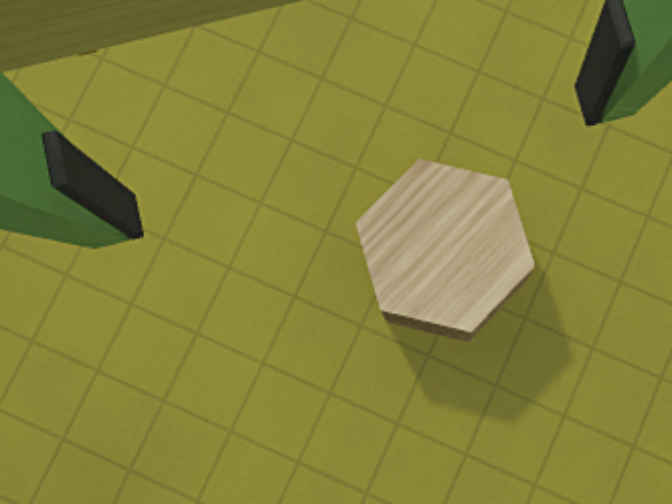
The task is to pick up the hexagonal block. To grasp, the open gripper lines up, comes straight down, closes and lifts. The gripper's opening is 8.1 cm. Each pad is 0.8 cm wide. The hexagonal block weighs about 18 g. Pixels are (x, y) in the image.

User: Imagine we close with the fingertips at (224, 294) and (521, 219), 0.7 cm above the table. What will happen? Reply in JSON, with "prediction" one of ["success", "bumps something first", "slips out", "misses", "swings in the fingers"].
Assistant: {"prediction": "success"}
